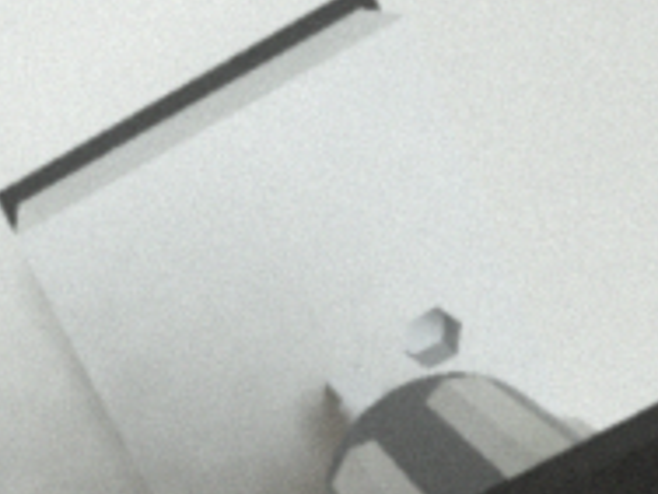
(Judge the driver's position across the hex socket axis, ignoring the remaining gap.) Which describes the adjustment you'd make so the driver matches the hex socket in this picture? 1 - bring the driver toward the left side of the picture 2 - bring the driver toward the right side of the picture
2
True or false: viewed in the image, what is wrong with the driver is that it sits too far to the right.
False
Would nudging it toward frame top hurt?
No
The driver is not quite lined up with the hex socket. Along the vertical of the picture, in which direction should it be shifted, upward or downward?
Upward
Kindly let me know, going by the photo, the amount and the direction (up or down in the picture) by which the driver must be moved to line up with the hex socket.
Up, 2.4 mm
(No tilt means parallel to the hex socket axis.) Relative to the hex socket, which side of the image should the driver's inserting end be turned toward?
Right
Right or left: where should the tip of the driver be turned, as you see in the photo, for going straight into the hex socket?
right
